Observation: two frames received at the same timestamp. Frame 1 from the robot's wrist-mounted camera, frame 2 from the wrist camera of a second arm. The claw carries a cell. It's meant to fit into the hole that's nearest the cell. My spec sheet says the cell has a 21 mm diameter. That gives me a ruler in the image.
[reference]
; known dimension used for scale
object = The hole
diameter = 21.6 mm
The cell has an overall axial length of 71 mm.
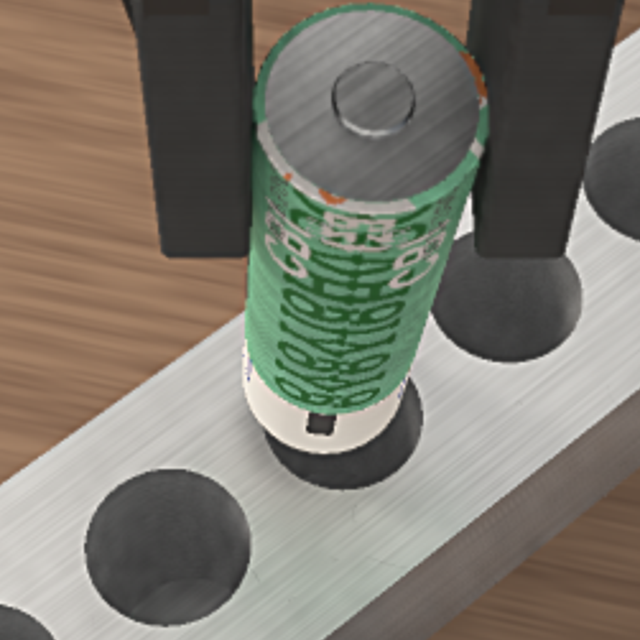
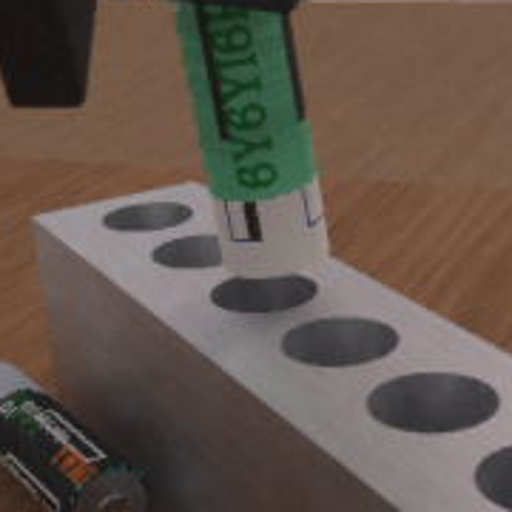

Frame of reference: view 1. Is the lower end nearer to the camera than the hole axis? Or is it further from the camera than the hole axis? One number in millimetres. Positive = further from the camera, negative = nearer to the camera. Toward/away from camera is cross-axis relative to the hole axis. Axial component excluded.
2

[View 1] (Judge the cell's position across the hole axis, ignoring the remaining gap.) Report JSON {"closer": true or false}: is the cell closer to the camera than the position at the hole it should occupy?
{"closer": false}

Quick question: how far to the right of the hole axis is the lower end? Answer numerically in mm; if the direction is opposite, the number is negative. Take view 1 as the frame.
-3

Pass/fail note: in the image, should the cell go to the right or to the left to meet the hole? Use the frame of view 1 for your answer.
To the right

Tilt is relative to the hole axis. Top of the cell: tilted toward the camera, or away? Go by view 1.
Toward

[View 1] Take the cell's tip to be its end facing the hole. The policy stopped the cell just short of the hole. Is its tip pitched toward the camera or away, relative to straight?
Its tip is pitched away from the camera.
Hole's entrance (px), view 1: [342, 415]
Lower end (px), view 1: [323, 377]
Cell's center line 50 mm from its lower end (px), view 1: [354, 206]
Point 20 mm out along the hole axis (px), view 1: [347, 348]
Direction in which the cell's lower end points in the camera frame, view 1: [-0.04, 0.30, 0.95]
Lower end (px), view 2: [277, 258]
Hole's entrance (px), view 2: [263, 291]
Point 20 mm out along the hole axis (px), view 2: [256, 195]
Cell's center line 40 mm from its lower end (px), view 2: [240, 61]
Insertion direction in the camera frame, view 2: [0.06, 0.93, 0.35]
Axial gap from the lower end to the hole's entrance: 6 mm
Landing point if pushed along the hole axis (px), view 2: [279, 286]
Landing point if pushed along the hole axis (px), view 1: [322, 397]

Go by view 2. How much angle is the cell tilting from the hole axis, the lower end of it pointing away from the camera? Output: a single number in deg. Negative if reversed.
1
